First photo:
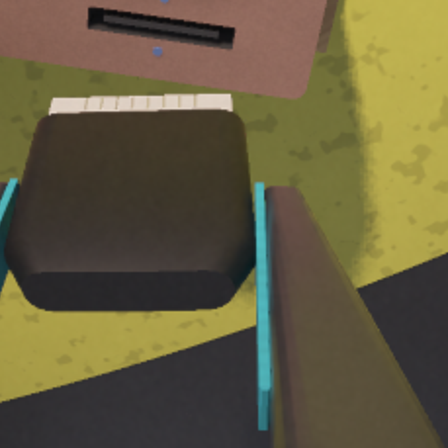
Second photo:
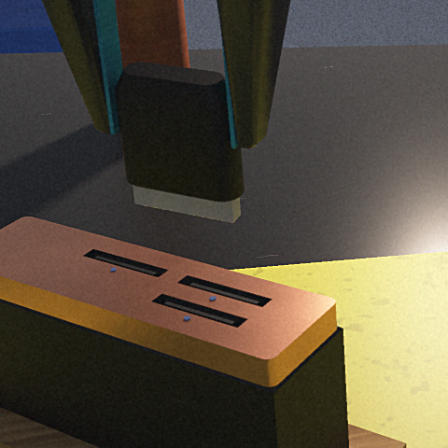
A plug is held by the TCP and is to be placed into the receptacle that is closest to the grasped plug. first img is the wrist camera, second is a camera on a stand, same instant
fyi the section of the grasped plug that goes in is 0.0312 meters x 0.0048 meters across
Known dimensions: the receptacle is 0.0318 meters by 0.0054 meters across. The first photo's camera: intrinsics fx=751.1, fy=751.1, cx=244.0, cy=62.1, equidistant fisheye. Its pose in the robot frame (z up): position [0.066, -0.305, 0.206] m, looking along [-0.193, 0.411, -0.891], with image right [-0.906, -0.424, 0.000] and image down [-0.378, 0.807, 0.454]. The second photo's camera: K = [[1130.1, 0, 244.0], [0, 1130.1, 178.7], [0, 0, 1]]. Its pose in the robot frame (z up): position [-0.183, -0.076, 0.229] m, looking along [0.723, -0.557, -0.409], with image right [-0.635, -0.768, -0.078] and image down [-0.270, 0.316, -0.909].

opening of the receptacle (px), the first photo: [160, 28]
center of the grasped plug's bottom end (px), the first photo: [142, 106]
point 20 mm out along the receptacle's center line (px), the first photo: [150, 71]
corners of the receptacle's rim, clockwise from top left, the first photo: [88, 6], [236, 27], [232, 50], [86, 28]
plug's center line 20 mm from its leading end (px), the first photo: [135, 182]
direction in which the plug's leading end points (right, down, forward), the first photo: [-0.06, -0.53, 0.84]
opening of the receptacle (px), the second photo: [198, 310]
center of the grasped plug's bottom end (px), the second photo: [187, 209]
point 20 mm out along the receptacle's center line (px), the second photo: [191, 249]
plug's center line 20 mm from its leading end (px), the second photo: [180, 147]
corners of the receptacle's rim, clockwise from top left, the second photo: [150, 301], [161, 293], [248, 319], [237, 327]
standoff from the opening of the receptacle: 33 mm
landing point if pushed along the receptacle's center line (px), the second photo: [198, 310]
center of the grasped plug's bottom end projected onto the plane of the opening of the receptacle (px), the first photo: [160, 28]

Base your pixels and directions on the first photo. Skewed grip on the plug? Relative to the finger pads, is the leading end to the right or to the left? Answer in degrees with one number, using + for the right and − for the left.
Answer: -3

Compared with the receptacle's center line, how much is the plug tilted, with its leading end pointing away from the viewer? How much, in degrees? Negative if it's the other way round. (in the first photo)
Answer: -4

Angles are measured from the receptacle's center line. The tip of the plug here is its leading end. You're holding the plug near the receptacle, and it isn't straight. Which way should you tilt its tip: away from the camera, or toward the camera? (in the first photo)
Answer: away

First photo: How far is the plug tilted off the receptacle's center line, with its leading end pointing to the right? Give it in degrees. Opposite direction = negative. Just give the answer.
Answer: -5

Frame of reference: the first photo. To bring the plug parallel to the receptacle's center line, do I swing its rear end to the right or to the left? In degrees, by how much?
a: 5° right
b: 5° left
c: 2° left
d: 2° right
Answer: b

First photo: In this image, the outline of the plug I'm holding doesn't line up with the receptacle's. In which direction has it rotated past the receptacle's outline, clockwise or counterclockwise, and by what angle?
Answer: Counterclockwise, 9°.

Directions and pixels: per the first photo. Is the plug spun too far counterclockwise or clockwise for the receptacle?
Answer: Counterclockwise
